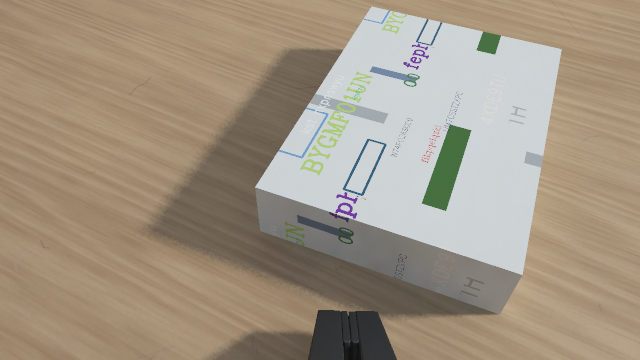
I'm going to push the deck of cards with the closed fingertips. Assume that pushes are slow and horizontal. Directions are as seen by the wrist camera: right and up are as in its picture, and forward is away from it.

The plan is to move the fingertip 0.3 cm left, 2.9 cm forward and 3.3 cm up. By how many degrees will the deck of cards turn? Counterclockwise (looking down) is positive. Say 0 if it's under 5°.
-13
